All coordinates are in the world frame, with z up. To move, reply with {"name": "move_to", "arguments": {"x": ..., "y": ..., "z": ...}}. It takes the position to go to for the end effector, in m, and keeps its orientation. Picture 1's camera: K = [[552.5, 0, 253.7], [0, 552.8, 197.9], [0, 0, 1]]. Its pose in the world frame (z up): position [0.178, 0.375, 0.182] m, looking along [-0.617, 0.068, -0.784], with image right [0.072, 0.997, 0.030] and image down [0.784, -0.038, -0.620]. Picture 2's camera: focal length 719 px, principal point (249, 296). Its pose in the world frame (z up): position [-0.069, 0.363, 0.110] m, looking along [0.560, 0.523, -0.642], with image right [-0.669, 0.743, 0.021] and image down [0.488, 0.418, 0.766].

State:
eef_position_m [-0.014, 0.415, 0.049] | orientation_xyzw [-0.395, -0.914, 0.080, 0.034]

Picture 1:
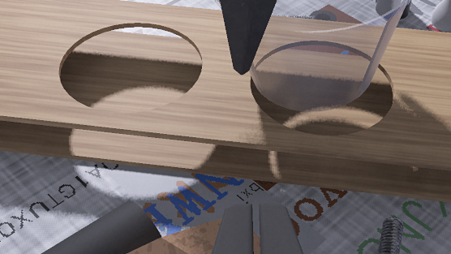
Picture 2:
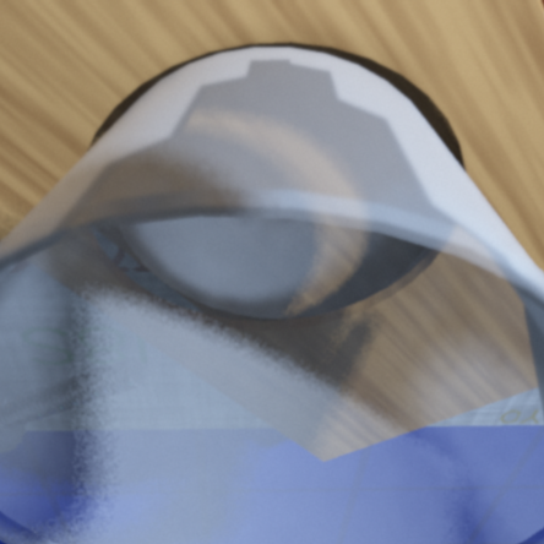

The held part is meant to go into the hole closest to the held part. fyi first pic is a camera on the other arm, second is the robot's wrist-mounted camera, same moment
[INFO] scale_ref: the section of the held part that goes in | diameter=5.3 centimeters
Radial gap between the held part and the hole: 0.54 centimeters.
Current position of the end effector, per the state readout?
[-0.014, 0.415, 0.049]
